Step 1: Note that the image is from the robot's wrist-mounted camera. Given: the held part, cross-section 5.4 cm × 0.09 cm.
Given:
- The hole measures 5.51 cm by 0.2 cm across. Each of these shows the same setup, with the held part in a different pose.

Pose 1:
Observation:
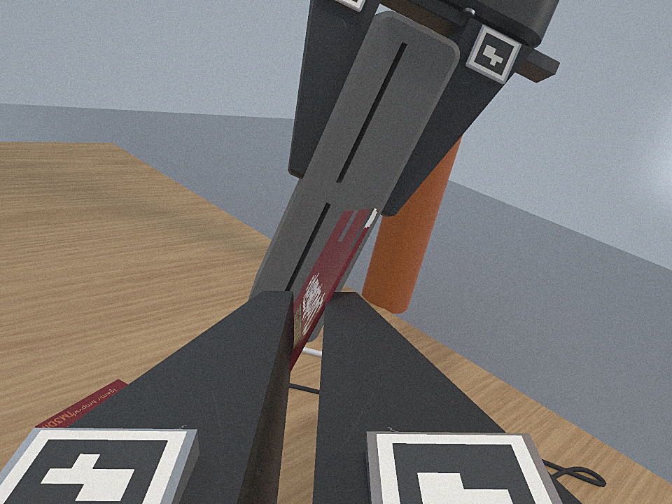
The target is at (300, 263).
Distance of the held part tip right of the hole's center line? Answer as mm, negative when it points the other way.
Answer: 4

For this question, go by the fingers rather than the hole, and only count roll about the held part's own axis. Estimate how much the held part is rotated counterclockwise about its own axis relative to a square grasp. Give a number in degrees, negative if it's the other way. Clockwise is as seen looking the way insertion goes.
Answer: -28

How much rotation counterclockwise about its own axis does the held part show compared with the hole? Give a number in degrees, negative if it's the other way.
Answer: -4

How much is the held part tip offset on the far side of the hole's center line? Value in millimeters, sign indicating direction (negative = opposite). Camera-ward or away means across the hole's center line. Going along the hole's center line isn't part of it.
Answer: -7
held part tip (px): (307, 280)
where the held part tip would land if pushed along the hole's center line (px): (311, 249)

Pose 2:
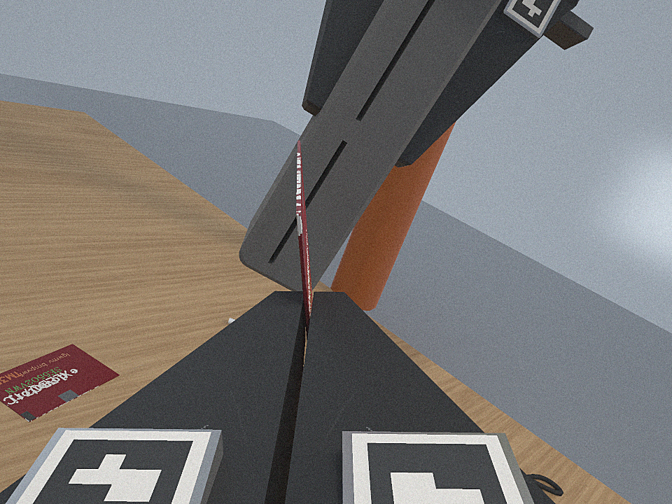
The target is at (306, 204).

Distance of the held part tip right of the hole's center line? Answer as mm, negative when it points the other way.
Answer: 0

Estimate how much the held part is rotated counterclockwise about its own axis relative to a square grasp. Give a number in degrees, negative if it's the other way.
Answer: 4

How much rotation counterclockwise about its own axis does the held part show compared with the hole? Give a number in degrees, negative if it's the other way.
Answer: 35

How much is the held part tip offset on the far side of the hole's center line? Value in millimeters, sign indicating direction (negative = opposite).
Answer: 0
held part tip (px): (305, 219)
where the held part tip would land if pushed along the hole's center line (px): (306, 204)

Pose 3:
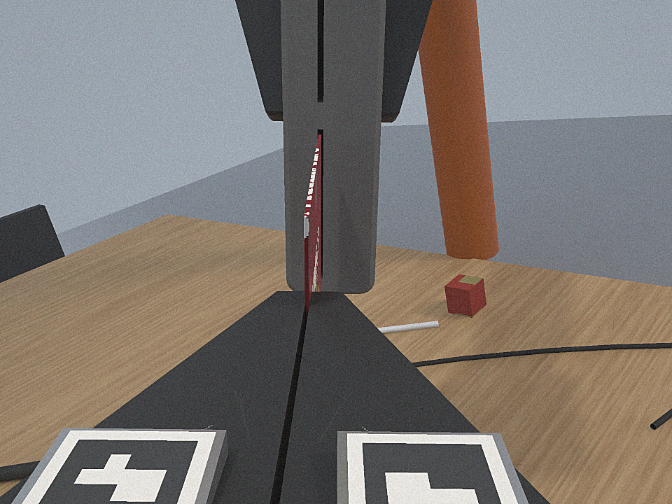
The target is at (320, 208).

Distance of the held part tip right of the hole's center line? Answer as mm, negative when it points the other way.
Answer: 0

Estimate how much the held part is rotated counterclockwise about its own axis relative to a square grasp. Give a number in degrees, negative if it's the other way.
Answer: 0

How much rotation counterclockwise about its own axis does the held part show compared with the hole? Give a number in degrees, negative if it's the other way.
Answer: 0

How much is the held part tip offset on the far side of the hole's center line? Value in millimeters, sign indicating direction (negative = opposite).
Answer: 0
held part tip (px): (319, 214)
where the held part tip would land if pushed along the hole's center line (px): (320, 208)

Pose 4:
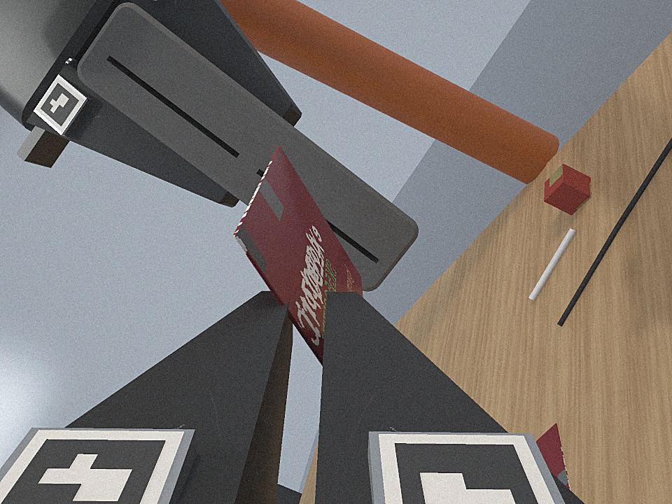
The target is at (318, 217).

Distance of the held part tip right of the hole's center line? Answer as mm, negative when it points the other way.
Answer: 1

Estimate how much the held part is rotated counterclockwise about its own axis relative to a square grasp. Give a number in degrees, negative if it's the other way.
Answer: 31

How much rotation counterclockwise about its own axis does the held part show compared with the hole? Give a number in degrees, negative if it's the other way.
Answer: -22

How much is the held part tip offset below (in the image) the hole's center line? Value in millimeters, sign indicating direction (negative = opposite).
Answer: -2
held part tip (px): (321, 214)
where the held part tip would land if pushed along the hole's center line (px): (320, 210)

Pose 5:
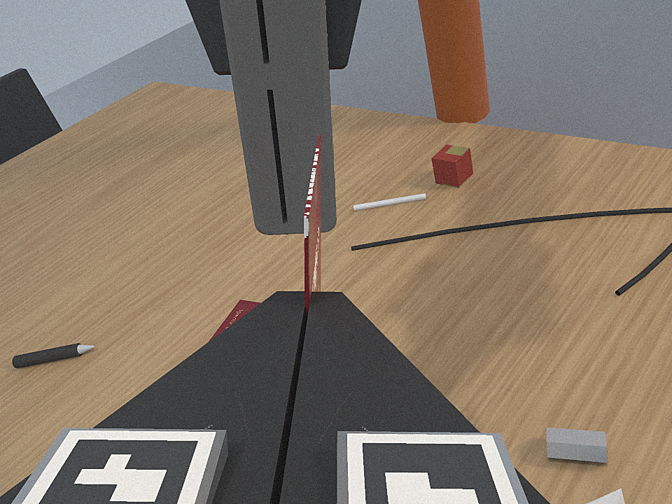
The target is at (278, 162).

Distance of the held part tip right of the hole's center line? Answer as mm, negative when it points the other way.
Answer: 16

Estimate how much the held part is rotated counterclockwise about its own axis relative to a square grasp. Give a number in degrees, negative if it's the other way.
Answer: 0

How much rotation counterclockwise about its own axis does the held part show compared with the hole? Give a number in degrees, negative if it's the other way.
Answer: -3

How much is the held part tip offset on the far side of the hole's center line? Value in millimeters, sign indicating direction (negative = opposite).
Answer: 5
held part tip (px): (319, 214)
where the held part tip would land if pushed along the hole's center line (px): (319, 177)

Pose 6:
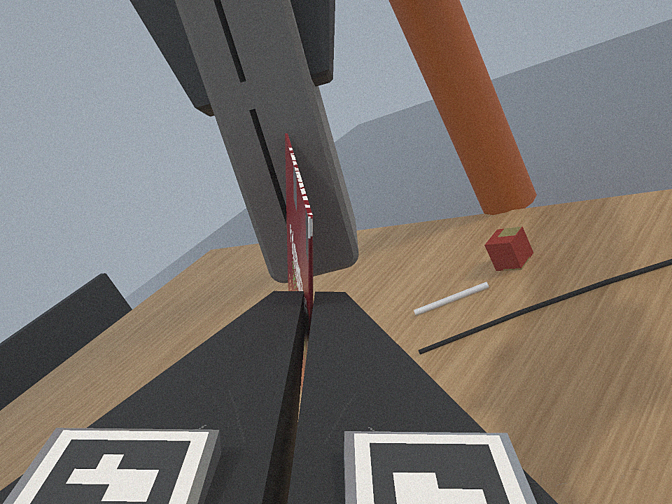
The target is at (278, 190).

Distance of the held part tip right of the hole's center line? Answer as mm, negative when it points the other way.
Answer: 5

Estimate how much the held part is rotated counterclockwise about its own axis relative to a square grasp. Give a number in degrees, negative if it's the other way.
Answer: 0

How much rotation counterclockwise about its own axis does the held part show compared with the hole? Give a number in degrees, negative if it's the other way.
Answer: -16

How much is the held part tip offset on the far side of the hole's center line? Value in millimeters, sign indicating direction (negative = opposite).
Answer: 7
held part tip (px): (287, 213)
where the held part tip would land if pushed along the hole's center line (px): (287, 213)

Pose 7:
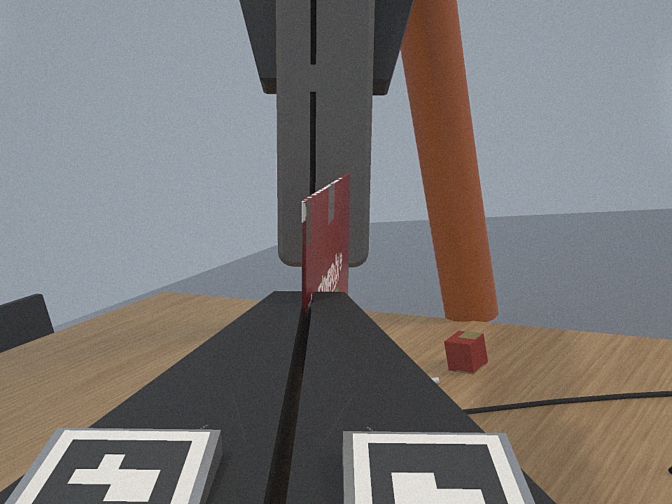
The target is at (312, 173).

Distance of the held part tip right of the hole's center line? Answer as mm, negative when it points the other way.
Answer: 12

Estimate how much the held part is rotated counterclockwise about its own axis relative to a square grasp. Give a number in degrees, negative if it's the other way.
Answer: 0

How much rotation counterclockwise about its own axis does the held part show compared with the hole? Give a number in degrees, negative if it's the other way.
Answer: 0

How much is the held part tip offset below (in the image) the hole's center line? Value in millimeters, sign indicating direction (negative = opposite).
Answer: 27
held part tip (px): (347, 252)
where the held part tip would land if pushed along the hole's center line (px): (347, 247)
